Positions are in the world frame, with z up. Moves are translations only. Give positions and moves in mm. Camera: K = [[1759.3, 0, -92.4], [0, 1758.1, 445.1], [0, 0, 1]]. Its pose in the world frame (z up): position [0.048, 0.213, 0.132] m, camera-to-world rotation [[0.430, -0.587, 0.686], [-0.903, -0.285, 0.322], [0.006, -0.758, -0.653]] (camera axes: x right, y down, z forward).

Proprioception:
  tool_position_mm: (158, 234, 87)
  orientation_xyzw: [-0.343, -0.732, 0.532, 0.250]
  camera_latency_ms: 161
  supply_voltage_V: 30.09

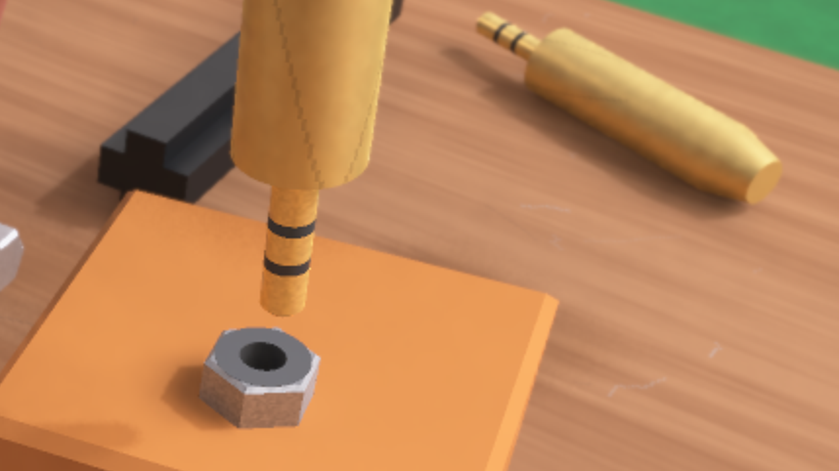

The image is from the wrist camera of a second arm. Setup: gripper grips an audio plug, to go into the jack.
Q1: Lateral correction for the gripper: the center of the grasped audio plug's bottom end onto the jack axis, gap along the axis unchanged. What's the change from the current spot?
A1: (4, 2, 0)

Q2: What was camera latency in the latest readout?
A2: 161 ms
